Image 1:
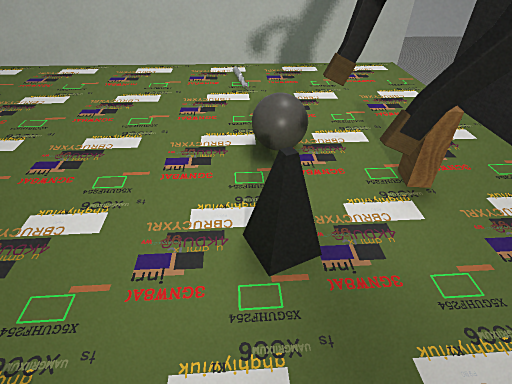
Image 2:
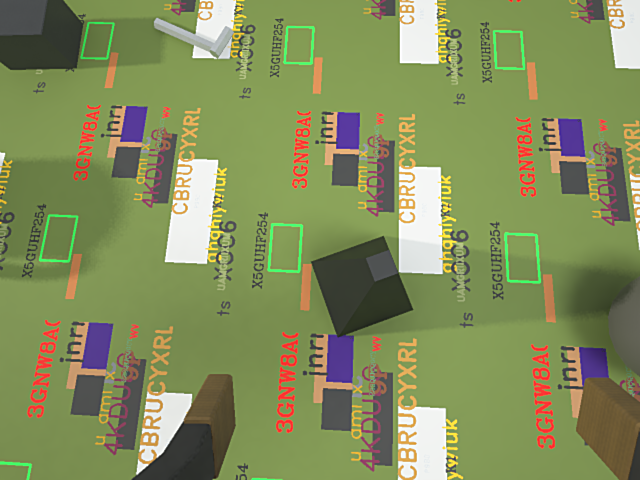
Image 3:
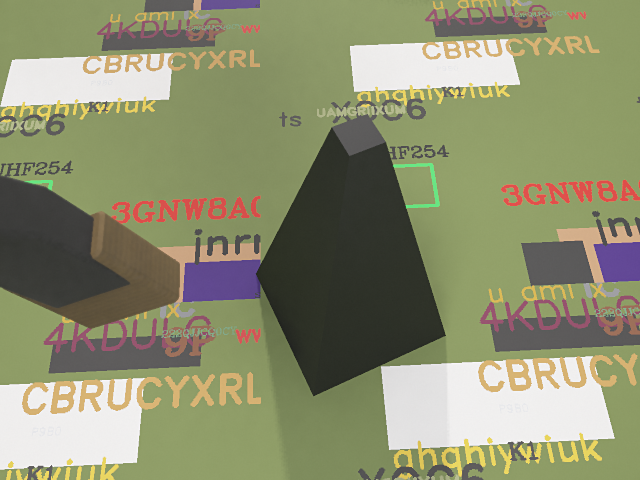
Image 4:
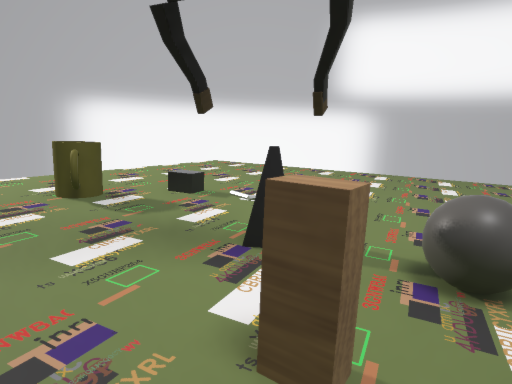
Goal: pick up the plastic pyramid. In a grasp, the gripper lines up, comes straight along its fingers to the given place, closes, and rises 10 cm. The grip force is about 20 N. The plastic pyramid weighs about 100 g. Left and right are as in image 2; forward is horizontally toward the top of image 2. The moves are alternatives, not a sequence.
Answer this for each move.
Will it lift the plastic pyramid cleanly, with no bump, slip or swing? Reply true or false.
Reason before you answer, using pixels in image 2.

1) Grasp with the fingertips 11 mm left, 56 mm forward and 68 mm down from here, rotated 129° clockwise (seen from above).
Open fingertips: [287, 332] and [410, 180]
Their height above the table: 61 mm
Way in: clear.
The fingers overlap it by 13 mm from their tips.
They meet a corner or a slope.
That's too steep for friction to hold.
Answer: false

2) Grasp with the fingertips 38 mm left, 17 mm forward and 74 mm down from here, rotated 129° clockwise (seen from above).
Open fingertips: [232, 415] and [360, 255]
Their height above the table: 55 mm
Way in: a finger hits the plastic pyramid at [367, 252].
Answer: false

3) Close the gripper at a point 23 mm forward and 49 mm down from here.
Open fingertips: [265, 320] and [496, 321]
Their height above the table: 80 mm
Way in: clear.
Between the pads: nothing. They close 6 mm to the side of it.
Answer: false

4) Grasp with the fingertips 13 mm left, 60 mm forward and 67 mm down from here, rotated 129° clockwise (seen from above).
Open fingertips: [282, 324] and [405, 172]
Their height above the table: 63 mm
Way in: clear.
The fingers overlap it by 5 mm from their tips.
They meet a corner or a slope.
That's too steep for friction to hold.
Answer: false

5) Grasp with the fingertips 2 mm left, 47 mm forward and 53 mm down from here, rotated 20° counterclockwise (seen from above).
Open fingertips: [268, 305] and [472, 232]
Their height above the table: 76 mm
Way in: clear.
The fingers overlap it by 23 mm from their tips.
Width at the pads: 20 mm
Once gripped, the pads press on it about 10° from head-on.
Weight: about 100 g
Center of mass: [365, 281]
The pads can hold that.
Answer: true
